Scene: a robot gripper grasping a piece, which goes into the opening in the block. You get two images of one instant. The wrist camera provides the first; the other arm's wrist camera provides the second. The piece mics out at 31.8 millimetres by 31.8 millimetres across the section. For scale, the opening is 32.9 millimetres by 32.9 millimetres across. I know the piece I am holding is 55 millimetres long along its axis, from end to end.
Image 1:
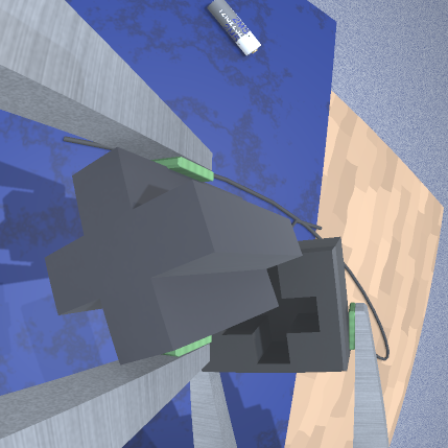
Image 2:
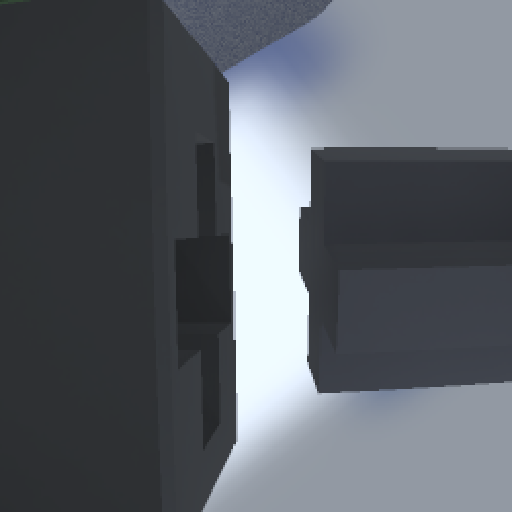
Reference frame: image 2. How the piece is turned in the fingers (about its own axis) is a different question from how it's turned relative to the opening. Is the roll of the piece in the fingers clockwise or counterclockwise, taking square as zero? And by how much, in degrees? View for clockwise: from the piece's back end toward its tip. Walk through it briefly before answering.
Across its tip, its midline runs from (312, 377) to (317, 154)
Square in the fingers, that would run from (319, 388) to (310, 154)
So it's rolled about 20° counterclockwise
So: 20 degrees counterclockwise

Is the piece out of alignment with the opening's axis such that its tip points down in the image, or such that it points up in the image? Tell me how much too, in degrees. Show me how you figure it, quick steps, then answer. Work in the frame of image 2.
Tip at (315, 270)
20 mm back along its center line: (455, 266)
If it were straight, that would be at (462, 269)
The difference has a component of 2.9 px up in the image
At about 7.3 px/mm, that's 2.9 / 7.3 = 0.4 mm
Its back end leans asin(0.4 / 20) = 1° that way, so its tip points down in the image
So: 1 degree down

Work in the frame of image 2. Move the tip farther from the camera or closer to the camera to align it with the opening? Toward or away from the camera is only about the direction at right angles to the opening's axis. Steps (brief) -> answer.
Image 2: tip at (315, 270), opening at (208, 289)
Image 1: tip at (243, 257), opening at (266, 317)
Let g be the gap along the axis, d the offset away from image 2's camera, and s the offset downward in image 2
s ≈ -2.0 mm
In image 2 it looks 14.4 mm out along the axis: 0.98 g + 0.17 d = 14.4
In image 1 it looks -8.7 mm out along the axis: 0.43 g - 0.69 d - 0.59 s = -8.7
Solving: g = 11.0 mm, d = 21.2 mm
So: closer

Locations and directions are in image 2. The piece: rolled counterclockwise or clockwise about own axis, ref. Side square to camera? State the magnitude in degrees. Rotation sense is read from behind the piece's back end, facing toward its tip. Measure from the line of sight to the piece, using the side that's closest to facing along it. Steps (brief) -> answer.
Across its tip, its midline runs from (312, 377) to (317, 154)
Square to the camera, that would run from (318, 387) to (311, 154)
So it's rolled about 18° counterclockwise
So: 18 degrees counterclockwise

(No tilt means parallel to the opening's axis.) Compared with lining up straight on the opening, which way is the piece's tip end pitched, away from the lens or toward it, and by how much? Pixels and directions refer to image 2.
Toward the lens, 11°

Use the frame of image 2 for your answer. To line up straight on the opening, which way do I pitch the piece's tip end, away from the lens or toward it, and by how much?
Away from the lens, 11°

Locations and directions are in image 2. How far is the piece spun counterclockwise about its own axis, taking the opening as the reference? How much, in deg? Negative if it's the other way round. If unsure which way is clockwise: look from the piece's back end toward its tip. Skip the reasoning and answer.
+15

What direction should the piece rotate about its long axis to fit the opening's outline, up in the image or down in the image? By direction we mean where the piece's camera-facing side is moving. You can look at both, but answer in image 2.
up
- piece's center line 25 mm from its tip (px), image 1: (202, 256)
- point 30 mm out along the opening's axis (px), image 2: (486, 286)
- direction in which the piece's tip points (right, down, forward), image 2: [-1.00, 0.03, -0.03]
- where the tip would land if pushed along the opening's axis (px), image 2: (235, 271)
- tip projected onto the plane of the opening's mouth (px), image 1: (255, 250)
